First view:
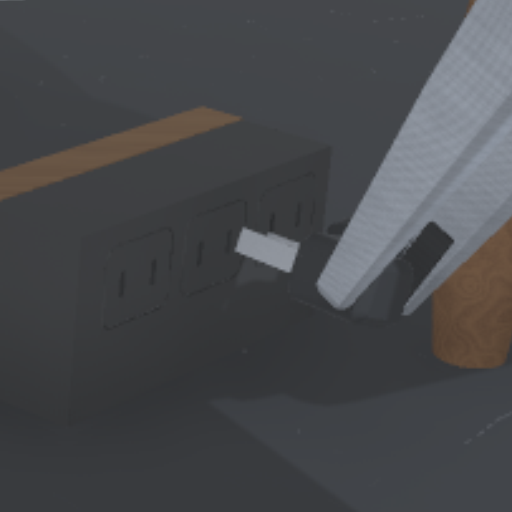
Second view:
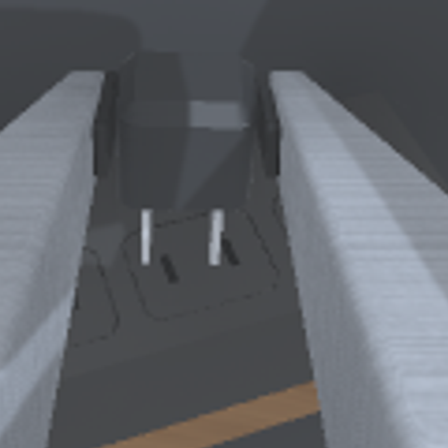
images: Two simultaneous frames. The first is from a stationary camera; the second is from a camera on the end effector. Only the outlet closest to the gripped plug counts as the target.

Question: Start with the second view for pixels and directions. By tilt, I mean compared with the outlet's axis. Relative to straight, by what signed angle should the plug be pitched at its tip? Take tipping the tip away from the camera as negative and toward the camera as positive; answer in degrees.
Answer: -3°
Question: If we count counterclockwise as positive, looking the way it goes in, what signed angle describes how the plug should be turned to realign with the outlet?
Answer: 19°
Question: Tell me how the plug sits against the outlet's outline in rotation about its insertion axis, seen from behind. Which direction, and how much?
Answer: Clockwise, 19 degrees
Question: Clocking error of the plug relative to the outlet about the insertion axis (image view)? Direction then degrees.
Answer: CW 19 deg
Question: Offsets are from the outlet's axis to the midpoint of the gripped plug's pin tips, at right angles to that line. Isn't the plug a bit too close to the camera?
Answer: Yes
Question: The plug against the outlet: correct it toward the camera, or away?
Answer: away
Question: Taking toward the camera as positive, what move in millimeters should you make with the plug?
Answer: -4.4 mm
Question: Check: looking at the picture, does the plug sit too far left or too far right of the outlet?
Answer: Too far left
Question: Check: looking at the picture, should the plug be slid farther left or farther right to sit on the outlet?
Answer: Farther right
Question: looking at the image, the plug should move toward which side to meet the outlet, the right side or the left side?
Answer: the right side
